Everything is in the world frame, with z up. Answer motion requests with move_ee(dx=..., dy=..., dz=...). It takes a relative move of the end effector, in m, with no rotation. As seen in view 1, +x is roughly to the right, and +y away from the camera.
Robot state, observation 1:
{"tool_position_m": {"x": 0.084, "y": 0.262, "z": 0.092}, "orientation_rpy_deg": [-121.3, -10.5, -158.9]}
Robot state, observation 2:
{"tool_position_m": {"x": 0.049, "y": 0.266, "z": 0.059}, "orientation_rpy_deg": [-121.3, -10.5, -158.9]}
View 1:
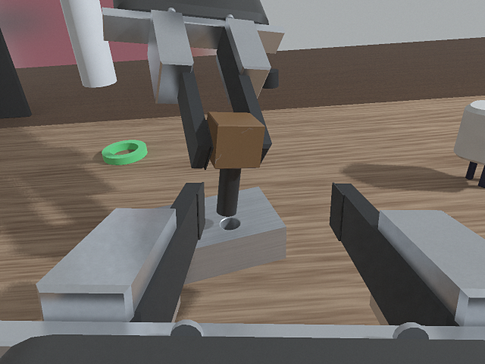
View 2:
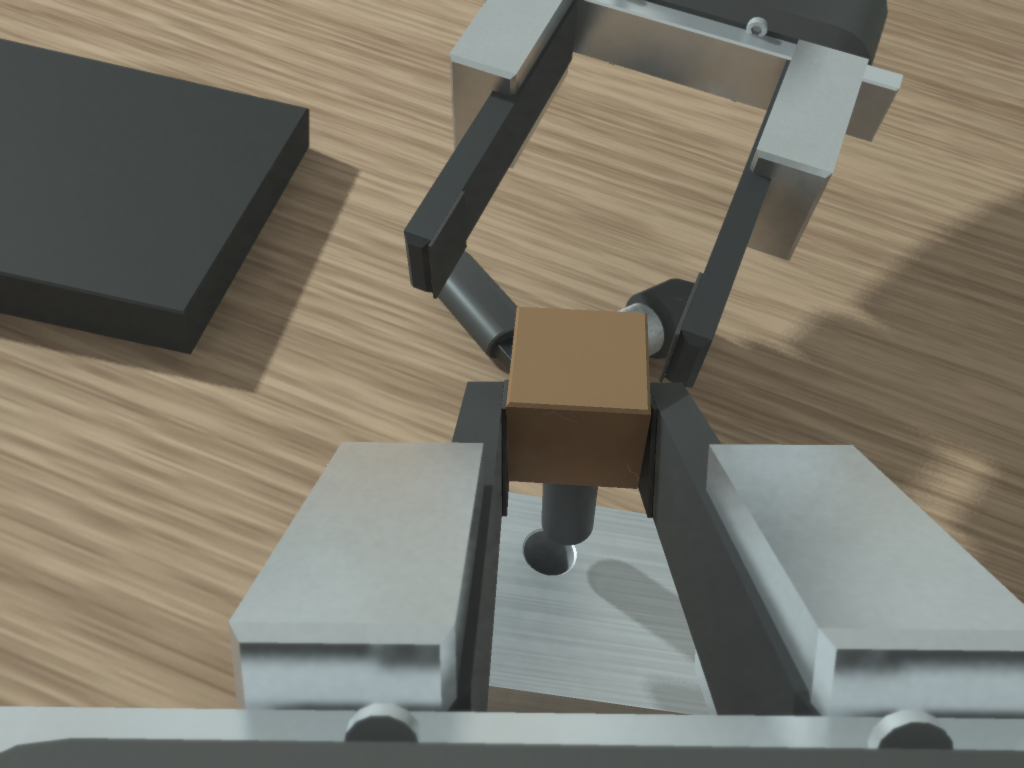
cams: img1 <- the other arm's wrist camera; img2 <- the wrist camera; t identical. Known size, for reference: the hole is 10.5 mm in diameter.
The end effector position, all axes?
{"x": 0.049, "y": 0.266, "z": 0.059}
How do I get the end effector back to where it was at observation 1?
move_ee(dx=0.035, dy=-0.004, dz=0.033)
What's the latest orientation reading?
[-121.3, -10.5, -158.9]
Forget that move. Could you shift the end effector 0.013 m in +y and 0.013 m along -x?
move_ee(dx=-0.013, dy=0.013, dz=0.000)
